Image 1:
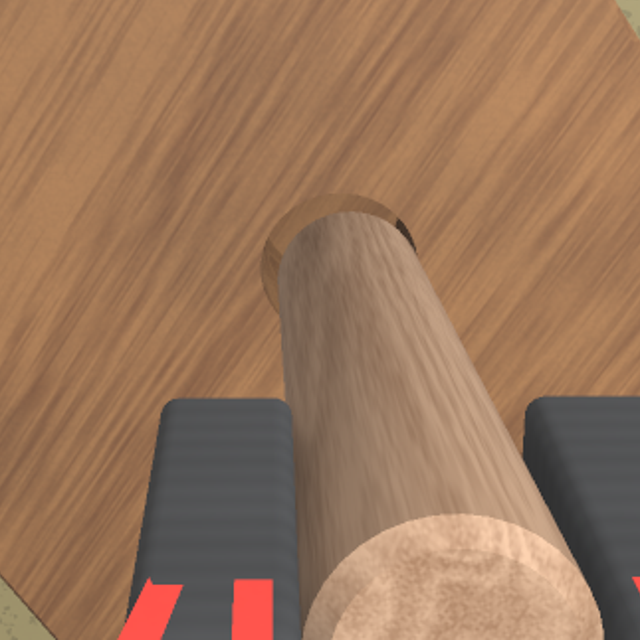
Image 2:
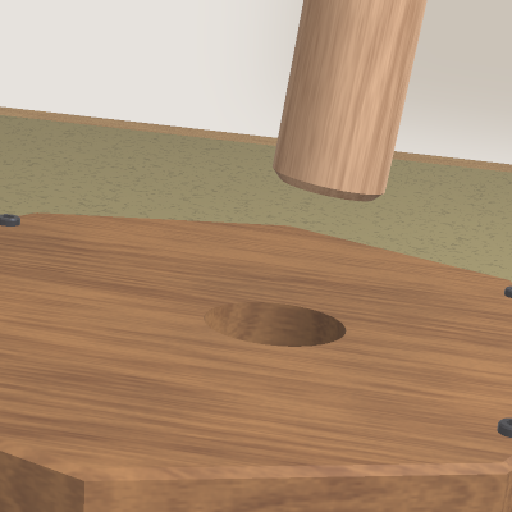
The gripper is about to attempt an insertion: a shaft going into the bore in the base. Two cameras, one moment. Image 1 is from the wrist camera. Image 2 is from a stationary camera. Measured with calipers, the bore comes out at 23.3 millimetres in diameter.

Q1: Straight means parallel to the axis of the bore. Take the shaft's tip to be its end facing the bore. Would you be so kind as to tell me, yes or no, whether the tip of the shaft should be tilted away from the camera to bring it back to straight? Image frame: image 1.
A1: No
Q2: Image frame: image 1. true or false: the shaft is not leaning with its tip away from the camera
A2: false
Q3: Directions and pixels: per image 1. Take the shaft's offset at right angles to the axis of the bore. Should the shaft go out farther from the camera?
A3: Yes
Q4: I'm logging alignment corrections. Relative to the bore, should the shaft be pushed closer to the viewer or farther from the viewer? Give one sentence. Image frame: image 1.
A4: It should be pushed farther from the viewer.
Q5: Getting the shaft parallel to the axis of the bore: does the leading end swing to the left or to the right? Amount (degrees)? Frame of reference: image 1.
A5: right, 1 deg
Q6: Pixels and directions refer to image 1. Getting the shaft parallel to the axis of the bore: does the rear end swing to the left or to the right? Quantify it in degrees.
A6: left, 1 deg
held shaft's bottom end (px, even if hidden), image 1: (348, 278)
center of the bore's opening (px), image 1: (339, 268)
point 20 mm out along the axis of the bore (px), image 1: (347, 322)
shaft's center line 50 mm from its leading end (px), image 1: (387, 421)
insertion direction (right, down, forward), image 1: [-0.01, -0.28, 0.96]
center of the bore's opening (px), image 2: (275, 323)
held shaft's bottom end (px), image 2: (327, 188)
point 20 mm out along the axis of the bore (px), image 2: (285, 202)
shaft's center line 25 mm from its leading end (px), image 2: (360, 27)
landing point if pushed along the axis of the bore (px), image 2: (314, 321)
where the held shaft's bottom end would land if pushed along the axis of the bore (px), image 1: (338, 222)
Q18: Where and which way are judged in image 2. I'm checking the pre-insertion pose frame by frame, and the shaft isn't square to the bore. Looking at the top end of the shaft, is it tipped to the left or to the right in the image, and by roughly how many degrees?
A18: To the right, about 6°
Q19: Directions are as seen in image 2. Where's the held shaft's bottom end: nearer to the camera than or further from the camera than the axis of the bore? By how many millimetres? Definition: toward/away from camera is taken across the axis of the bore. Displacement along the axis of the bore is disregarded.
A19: further, 3.1 mm
